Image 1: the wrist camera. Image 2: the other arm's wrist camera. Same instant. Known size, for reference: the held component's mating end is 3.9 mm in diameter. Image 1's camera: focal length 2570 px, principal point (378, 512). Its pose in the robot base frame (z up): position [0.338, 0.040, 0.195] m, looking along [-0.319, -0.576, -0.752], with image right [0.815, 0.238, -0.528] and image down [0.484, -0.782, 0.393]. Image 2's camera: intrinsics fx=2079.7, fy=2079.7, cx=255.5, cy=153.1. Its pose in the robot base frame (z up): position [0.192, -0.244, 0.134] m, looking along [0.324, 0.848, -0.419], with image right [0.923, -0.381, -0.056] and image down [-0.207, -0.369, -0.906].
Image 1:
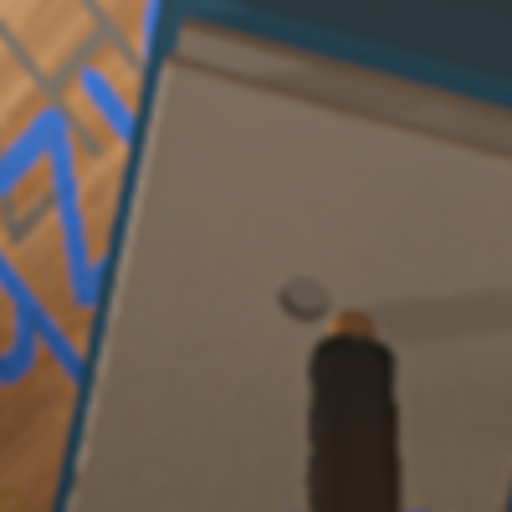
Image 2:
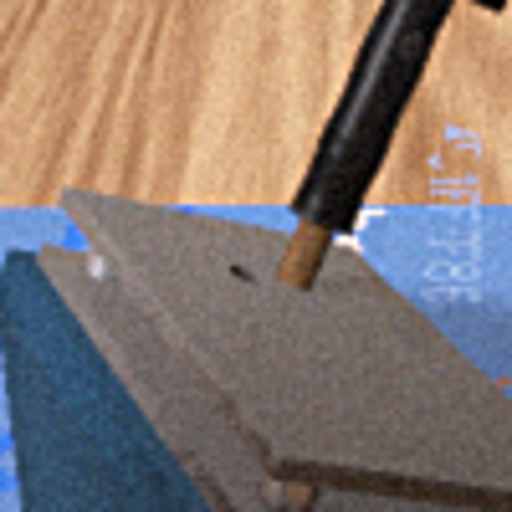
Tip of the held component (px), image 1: (351, 330)
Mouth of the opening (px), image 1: (304, 299)
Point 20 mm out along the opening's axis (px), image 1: (262, 430)
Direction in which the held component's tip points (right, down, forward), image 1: [-0.02, -0.50, 0.87]
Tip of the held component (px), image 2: (292, 284)
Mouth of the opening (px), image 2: (248, 275)
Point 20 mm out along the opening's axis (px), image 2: (317, 95)
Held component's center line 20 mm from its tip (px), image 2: (371, 105)
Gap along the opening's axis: 0.5 mm
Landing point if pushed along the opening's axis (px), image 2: (290, 288)
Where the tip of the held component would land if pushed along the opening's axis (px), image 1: (352, 327)
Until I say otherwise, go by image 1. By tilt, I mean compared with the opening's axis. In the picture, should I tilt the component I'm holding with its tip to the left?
No
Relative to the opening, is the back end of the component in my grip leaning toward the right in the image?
Yes
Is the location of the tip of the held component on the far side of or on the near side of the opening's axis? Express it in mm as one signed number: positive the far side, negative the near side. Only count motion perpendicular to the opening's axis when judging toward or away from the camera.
1.2
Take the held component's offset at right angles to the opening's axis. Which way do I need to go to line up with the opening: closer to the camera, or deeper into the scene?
Closer to the camera.
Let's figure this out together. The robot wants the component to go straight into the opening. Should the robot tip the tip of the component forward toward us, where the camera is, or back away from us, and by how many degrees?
Forward toward us, 7 degrees.
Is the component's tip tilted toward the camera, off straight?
No.
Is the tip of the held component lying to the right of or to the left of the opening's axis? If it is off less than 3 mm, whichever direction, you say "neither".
Right
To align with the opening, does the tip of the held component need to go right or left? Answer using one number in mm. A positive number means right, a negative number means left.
-4.4
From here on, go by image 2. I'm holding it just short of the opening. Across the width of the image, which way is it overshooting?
To the right.
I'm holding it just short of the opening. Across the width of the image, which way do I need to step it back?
To the left.
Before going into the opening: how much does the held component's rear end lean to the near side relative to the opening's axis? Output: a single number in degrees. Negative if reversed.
-9
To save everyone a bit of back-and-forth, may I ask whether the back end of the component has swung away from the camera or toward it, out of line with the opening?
Away
